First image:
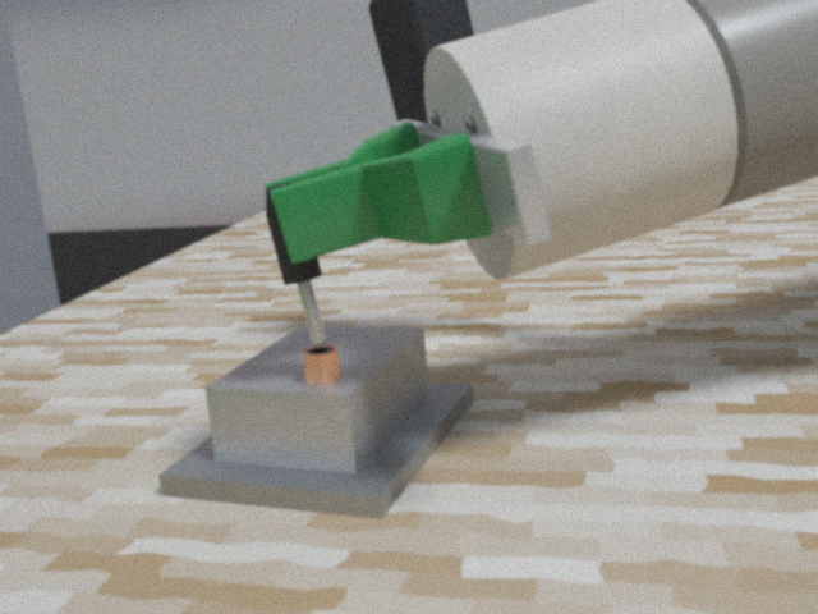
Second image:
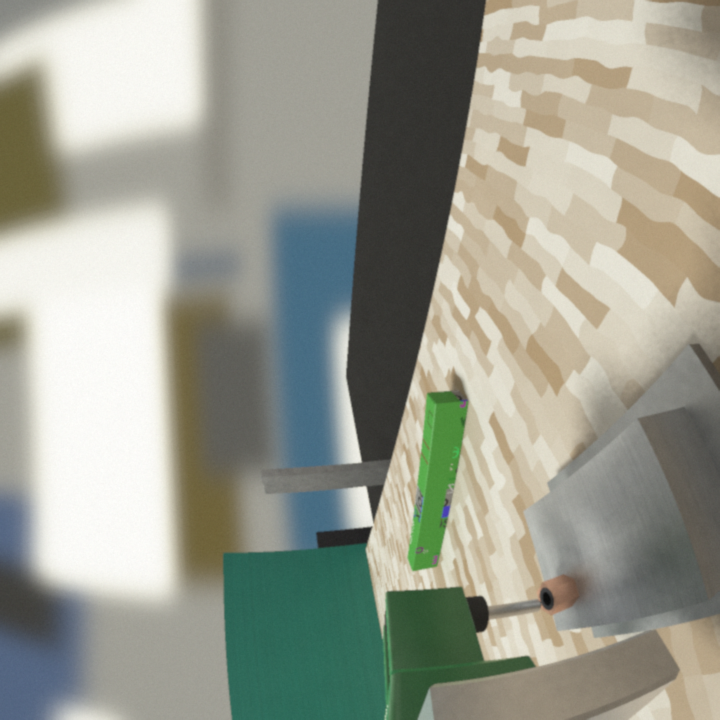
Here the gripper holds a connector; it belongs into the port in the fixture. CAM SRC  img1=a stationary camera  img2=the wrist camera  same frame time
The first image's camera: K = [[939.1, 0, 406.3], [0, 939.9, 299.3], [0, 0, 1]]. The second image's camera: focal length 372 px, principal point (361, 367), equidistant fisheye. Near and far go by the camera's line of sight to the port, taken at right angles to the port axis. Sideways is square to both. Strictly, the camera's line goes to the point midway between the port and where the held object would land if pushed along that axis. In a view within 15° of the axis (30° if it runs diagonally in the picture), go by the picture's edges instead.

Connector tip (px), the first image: (319, 343)
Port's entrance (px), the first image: (319, 350)
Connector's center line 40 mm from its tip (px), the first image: (282, 198)
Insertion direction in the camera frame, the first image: [0.08, 0.96, 0.25]
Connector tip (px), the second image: (538, 604)
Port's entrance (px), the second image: (546, 598)
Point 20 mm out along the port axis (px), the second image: (484, 620)
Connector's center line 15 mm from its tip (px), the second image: (491, 612)
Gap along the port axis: 2 mm
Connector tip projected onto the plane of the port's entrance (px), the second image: (545, 602)
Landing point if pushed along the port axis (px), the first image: (320, 352)
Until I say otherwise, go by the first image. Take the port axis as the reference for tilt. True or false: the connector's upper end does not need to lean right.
false
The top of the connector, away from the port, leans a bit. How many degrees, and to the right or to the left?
8° to the left
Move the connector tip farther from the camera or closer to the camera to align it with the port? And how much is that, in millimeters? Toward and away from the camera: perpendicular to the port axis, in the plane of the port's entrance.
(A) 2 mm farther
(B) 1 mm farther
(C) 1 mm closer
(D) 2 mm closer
A
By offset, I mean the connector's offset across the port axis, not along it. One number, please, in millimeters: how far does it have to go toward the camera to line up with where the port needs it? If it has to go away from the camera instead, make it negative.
-2 mm
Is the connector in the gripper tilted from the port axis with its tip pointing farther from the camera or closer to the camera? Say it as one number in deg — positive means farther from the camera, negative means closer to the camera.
-4
